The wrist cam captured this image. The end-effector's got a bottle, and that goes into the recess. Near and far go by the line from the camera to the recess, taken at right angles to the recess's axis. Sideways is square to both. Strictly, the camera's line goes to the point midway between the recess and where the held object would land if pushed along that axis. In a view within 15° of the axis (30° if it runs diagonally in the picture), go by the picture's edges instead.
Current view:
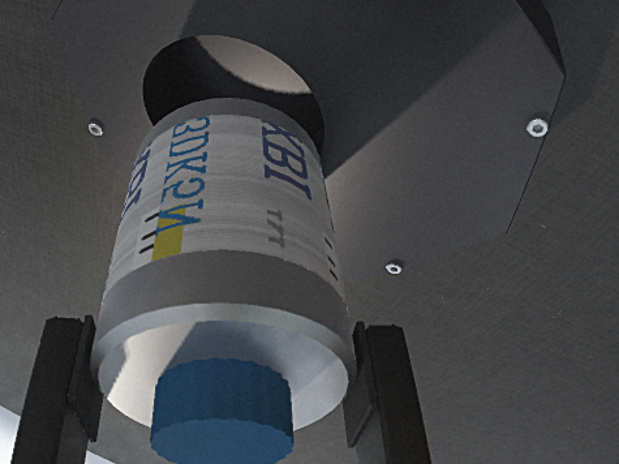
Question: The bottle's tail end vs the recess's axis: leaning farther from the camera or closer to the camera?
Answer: closer
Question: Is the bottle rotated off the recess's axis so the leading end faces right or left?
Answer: left
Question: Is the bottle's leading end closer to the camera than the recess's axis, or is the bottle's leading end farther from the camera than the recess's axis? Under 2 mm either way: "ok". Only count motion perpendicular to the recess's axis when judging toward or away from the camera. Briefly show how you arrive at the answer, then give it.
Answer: Leading end at x=228, y=175, recess at x=229, y=118
Gap along the axis ≈ 10.5 mm
Pushed straight in, it lands at x=240, y=150
Its miss has a component of 23.6 px farther from the camera
Scale that way ≈ 2.34 px/mm
Offset = 23.6 / 2.34 = 10.1 mm
=> farther
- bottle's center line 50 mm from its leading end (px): x=224, y=317
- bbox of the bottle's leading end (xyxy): [142, 101, 313, 236]
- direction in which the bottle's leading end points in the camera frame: [0.00, -0.67, 0.75]
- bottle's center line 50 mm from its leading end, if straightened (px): x=154, y=324
